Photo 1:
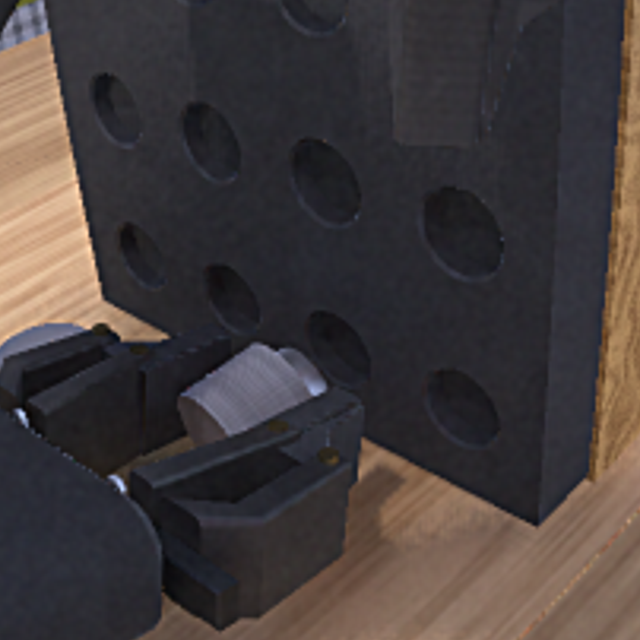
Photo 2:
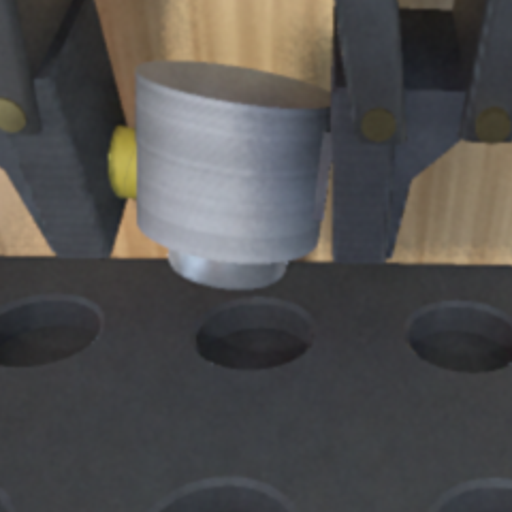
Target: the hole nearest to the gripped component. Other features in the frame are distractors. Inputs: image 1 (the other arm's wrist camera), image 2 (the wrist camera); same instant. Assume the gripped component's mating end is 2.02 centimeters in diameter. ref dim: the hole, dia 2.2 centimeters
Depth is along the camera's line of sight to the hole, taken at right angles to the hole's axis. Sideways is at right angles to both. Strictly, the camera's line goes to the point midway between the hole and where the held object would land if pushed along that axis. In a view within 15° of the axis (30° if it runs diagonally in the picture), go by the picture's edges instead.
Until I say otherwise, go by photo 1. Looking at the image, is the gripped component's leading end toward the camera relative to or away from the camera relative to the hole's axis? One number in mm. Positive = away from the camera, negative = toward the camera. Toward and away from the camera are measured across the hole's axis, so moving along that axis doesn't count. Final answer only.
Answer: -3.4
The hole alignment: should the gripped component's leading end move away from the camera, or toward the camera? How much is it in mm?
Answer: away, 3.4 mm
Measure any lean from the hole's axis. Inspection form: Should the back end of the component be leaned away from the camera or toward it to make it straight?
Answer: The back end should be leaned 12° toward the camera.
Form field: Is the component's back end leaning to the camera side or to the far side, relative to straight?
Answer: The back end leans 12° to the far side.
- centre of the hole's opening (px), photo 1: [336, 350]
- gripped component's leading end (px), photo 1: [307, 379]
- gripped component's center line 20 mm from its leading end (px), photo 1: [246, 423]
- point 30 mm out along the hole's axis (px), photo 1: [257, 408]
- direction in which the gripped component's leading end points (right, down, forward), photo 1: [0.73, -0.55, 0.40]
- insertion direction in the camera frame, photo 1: [0.65, -0.49, 0.58]
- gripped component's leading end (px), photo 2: [227, 265]
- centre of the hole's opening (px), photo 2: [254, 331]
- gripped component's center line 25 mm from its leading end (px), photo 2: [237, 116]
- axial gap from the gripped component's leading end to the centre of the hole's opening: 15.0 mm
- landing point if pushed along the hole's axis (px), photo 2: [235, 335]
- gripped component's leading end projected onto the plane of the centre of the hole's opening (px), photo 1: [345, 350]
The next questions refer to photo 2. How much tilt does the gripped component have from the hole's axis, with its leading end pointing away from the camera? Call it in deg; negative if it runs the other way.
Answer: -7
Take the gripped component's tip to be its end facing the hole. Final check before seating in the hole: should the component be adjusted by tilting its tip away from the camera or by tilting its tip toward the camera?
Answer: It should be adjusted by tilting its tip 7° away from the camera.
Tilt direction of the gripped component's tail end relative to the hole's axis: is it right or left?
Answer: right
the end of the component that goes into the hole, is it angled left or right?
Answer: left
